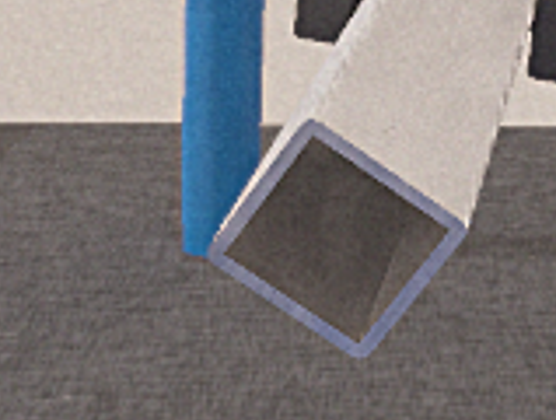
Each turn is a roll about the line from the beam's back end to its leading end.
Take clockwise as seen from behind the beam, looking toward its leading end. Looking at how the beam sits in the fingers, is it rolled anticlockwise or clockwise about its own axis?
Anticlockwise
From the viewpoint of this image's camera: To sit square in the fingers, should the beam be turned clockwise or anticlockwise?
Anticlockwise
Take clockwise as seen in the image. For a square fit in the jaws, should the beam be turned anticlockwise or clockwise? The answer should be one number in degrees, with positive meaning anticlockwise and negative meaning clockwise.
28
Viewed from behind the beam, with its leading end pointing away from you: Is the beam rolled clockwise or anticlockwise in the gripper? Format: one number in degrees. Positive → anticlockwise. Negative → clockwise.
28
